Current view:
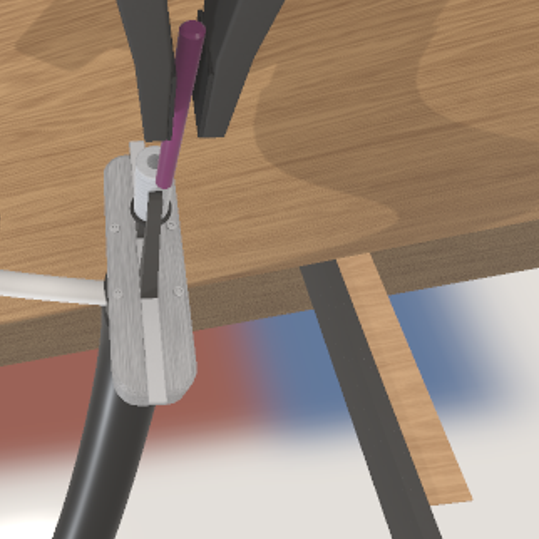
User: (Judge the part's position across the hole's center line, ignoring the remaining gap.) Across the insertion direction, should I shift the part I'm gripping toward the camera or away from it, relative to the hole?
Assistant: I should shift it away from the camera.

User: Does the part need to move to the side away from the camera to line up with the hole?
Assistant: Yes

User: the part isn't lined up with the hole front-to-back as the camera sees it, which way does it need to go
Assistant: back, away from the camera

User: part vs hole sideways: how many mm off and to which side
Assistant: 3.5 mm, right

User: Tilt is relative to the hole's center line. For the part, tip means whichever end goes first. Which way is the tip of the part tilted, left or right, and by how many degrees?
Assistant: Left, 1.5 degrees
